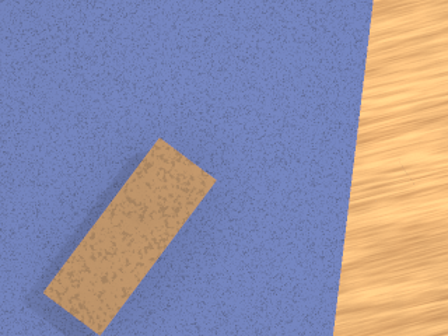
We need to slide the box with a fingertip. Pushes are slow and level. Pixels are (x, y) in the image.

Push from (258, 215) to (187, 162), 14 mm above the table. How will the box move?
It slides, and turns counterclockwise by about 25° (seen from above).
